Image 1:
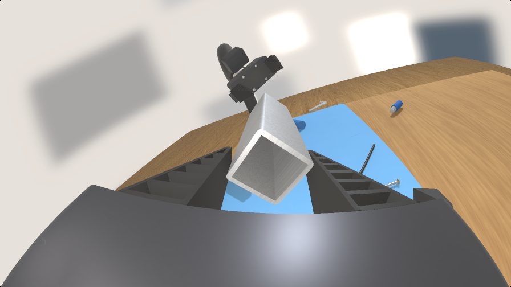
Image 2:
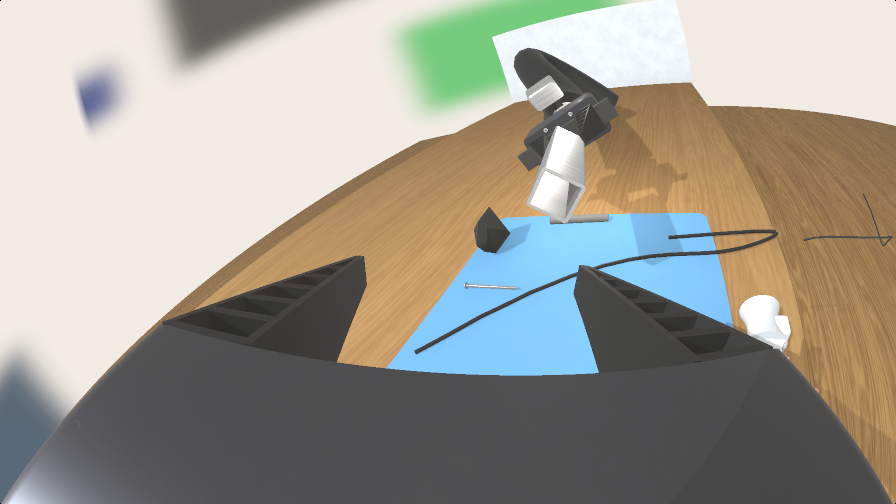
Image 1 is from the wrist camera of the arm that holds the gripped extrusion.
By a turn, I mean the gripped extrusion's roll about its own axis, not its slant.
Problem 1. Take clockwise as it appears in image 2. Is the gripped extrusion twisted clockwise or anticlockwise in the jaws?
Anticlockwise

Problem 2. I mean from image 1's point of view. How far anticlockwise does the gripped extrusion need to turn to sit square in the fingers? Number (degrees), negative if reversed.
+32

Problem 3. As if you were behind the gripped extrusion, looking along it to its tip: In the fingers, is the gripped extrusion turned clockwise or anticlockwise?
Clockwise

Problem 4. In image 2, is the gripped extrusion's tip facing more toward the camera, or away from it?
Toward

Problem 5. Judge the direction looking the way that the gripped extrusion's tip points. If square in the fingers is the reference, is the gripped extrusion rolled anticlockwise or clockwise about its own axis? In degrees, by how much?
32° clockwise
